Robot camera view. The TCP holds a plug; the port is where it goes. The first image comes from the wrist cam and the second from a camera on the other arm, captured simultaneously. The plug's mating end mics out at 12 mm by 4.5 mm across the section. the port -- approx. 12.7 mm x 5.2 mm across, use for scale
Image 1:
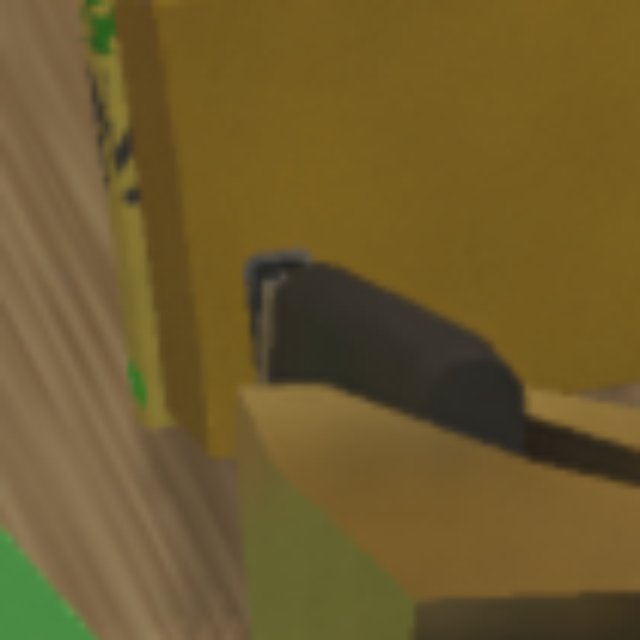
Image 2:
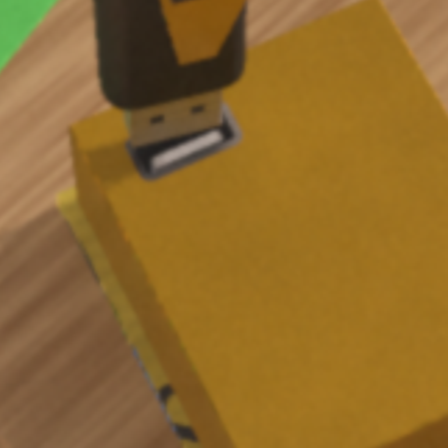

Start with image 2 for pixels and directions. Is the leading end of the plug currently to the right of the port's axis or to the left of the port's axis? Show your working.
Tip at x=173, y=122, port at x=184, y=140
Gap along the axis ≈ 3.3 mm
Pushed straight in, it lands at x=173, y=134
Its miss has a component of 10.2 px to the left
Scale that way ≈ 7.69 px/mm
Offset = 10.2 / 7.69 = 1.3 mm
Final answer: Left
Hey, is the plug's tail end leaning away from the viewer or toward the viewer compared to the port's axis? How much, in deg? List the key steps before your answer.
If it were straight, the plug would be seen about 28° from end-on
It's seen about 30° from end-on
Its tail end leans 30 - 28 = 2° away from the viewer, so its tip points toward the viewer
Final answer: Away, 2°
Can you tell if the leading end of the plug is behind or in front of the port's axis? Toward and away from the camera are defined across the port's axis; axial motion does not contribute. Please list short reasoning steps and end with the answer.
Image 2: tip at x=173, y=122, port at x=184, y=140
Image 1: tip at x=280, y=340, port at x=284, y=324
Let g be the gap along the axis, d the offset away from image 2's camera, and s the offset to the right in image 2
s ≈ -1.3 mm
In image 2 it looks 2.4 mm out along the axis: 0.46 g + 0.89 d = 2.4
In image 1 it looks 0.6 mm out along the axis: 0.34 g - 0.9 d - 0.28 s = 0.6
Solving: g = 3.3 mm, d = 1.0 mm
Final answer: Behind
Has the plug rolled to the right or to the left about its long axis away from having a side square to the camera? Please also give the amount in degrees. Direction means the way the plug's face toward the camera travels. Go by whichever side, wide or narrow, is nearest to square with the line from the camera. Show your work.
Across its tip, its midline runs from x=128, y=133 to x=217, y=111
Square to the camera, that would run from x=126, y=123 to x=219, y=121
So it's rolled about 15° to the right
Final answer: Right, 15°
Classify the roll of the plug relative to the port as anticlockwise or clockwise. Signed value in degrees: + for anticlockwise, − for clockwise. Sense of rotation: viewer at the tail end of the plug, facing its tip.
-10
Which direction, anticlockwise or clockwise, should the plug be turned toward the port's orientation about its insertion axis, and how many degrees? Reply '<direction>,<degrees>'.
anticlockwise,10
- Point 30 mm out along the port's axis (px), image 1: x=385, y=391
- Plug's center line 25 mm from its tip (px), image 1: x=352, y=393
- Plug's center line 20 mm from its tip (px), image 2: x=171, y=39
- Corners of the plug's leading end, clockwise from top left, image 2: x=123, y=118, x=212, y=96, x=222, y=125, x=132, y=148
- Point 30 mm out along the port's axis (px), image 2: x=179, y=24
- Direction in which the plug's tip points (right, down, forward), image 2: [-0.02, 0.52, 0.85]
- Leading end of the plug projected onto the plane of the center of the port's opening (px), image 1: x=271, y=334
